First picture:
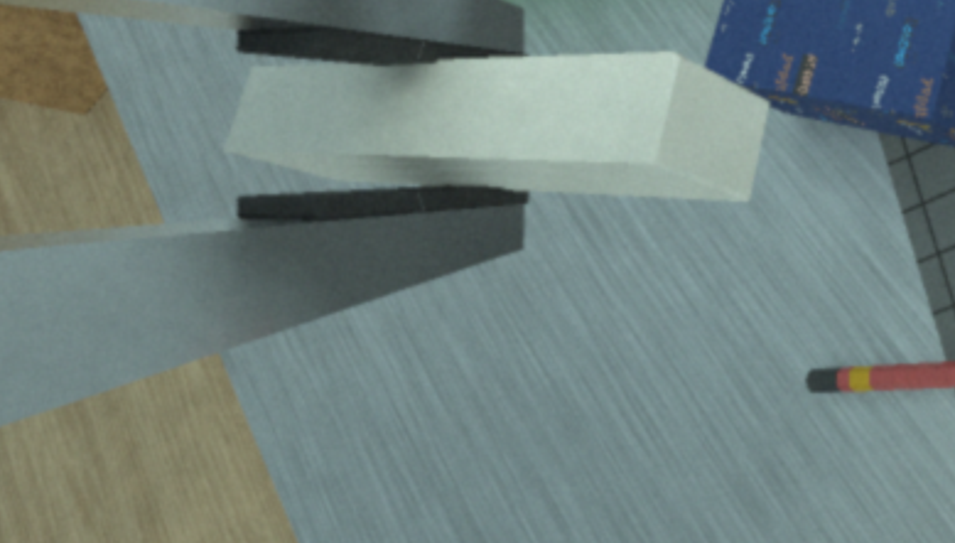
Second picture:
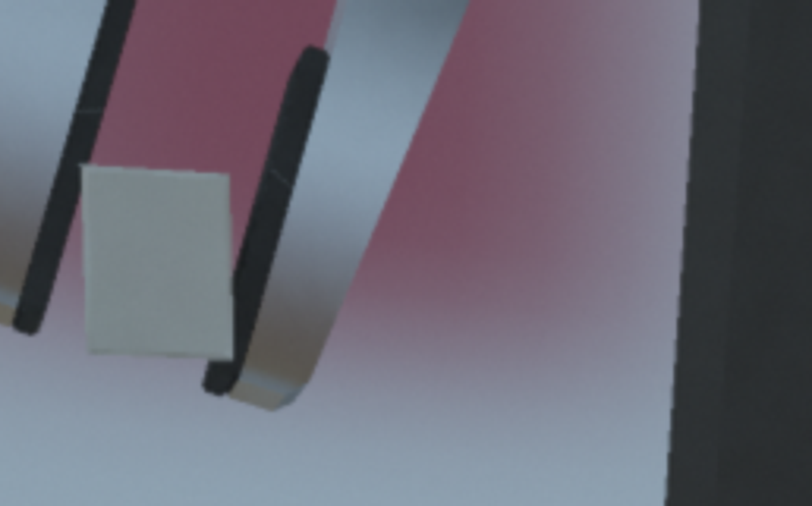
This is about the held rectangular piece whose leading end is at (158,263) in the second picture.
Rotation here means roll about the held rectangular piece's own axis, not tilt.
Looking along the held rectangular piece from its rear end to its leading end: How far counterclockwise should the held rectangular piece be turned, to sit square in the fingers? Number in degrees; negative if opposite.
17
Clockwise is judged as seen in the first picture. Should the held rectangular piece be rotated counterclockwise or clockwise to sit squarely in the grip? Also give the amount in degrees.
counterclockwise, 17 deg
